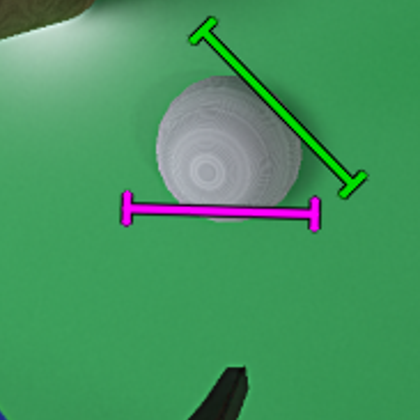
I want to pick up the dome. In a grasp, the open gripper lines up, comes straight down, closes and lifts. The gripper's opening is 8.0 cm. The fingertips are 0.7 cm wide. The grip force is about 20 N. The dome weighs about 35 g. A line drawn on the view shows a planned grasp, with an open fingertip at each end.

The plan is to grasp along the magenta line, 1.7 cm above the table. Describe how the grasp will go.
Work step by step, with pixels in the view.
Open fingertips: (126, 208) and (314, 214)
Way in: clear.
The fingers overlap it by 0.7 cm from their tips.
They meet a corner or a slope.
That's too steep for friction to hold.
Answer: It slips out as the fingers close.
